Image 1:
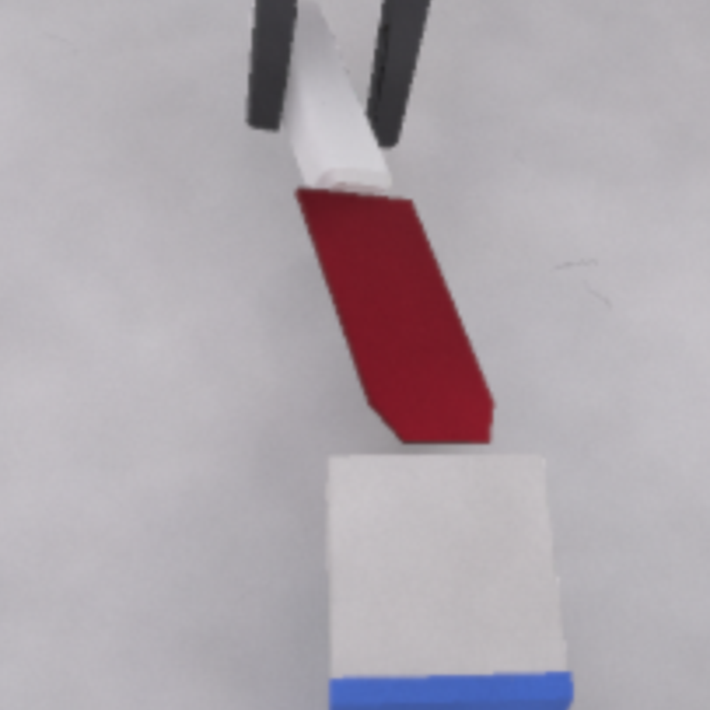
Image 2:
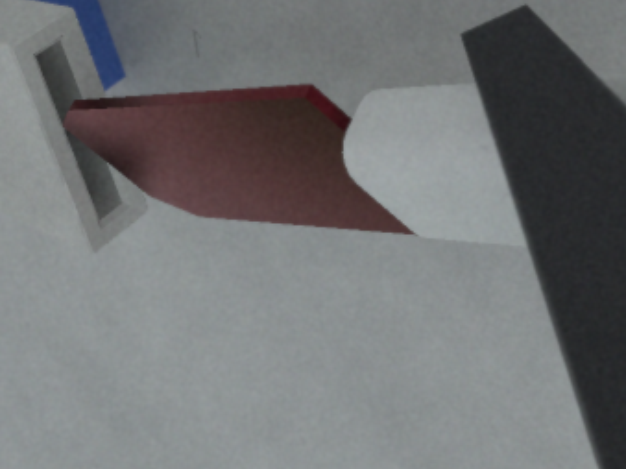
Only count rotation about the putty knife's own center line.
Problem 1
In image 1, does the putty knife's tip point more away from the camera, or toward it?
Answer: Toward
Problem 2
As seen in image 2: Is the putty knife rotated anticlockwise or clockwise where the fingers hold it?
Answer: Anticlockwise
